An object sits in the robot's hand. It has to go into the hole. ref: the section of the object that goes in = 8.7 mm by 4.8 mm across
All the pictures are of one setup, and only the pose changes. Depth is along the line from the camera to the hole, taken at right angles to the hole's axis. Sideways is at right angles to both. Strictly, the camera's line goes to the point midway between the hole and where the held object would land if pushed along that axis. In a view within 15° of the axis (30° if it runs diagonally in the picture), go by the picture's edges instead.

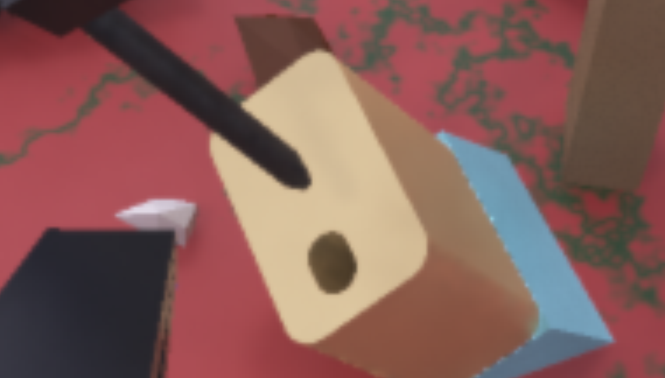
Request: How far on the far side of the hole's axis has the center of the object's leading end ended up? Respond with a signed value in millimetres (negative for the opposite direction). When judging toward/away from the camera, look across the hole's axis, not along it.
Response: -0.4
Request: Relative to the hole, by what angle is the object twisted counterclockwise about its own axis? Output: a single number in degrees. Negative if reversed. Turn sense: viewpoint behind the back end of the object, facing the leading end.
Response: 0
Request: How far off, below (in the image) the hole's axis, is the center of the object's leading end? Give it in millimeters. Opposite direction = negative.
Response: -10.7
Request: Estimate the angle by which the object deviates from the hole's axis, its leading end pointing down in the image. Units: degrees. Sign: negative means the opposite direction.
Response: 5
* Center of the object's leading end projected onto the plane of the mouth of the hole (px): [361, 214]

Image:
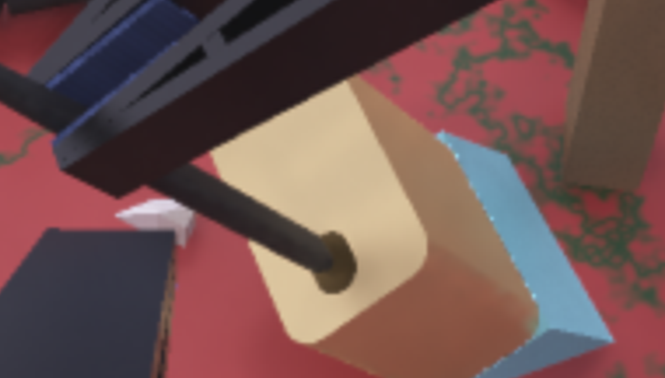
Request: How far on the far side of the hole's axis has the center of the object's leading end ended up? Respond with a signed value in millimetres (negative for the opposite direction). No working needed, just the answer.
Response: 0.0
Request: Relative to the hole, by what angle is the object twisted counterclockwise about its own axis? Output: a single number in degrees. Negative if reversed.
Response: 0
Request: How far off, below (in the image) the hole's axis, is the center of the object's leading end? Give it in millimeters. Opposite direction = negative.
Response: 0.0
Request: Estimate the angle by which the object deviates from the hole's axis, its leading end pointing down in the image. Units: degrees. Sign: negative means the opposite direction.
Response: 0
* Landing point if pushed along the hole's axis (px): [332, 262]
